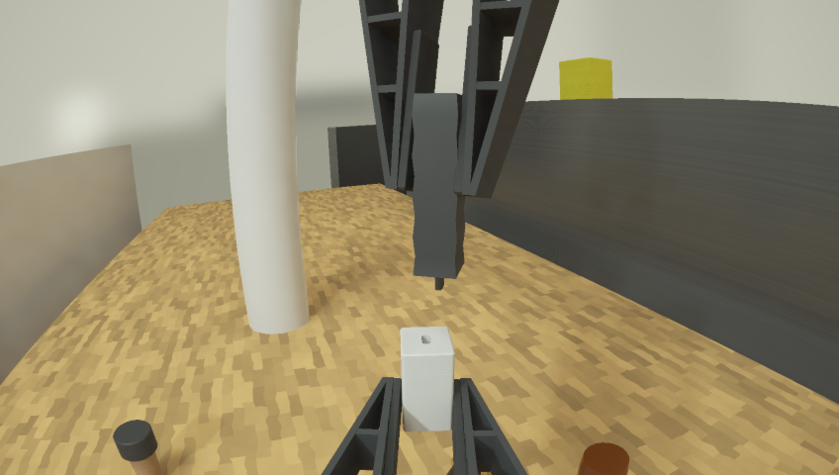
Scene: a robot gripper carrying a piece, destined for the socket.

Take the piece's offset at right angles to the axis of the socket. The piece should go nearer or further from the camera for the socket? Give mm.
Further, 1.1 mm.
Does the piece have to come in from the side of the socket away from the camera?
No
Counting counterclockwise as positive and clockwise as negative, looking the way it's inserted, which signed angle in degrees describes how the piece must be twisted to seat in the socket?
17°
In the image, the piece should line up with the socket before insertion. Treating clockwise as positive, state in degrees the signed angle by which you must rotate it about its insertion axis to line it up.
-17°
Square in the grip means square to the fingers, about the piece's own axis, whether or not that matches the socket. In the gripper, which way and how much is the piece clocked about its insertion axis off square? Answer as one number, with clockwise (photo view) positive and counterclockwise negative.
-14°
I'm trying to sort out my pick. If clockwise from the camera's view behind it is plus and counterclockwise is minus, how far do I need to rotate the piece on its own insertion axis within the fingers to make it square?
14°
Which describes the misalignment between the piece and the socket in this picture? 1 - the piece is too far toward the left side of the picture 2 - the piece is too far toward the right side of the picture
2
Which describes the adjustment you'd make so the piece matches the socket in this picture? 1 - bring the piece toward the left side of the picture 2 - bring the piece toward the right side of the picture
1
